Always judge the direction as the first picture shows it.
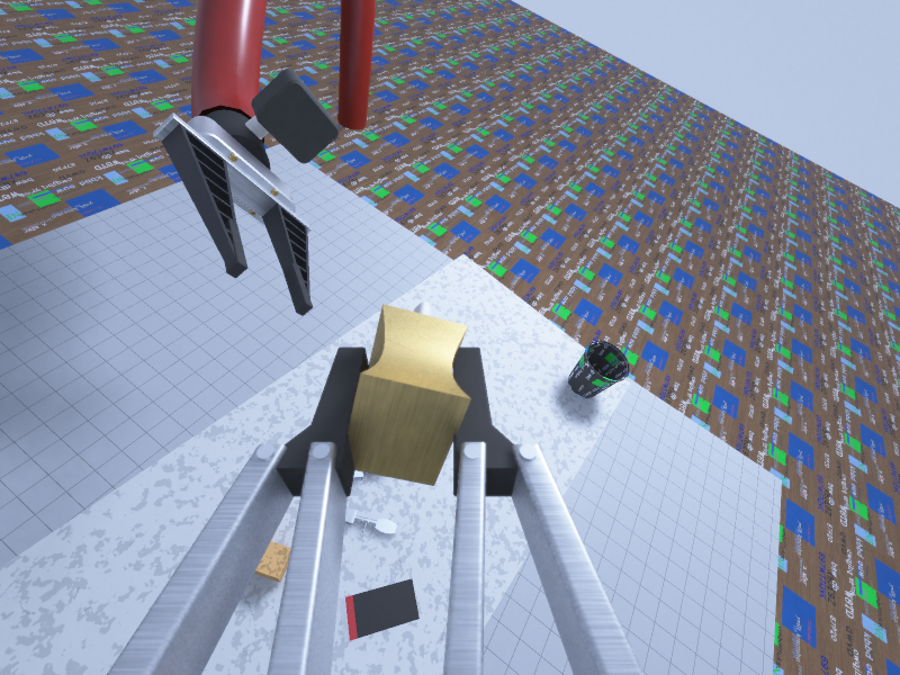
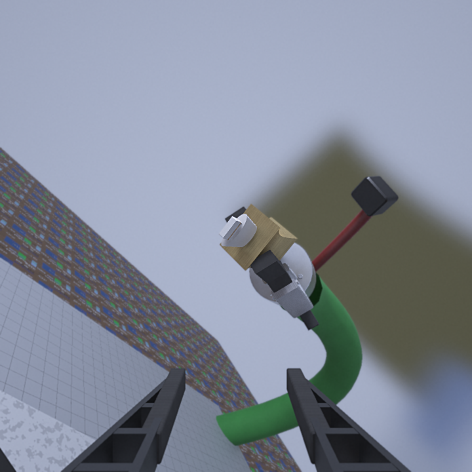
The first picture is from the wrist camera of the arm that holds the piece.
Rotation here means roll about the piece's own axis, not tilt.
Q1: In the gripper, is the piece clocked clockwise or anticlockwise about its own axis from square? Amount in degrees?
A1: 16.2° clockwise
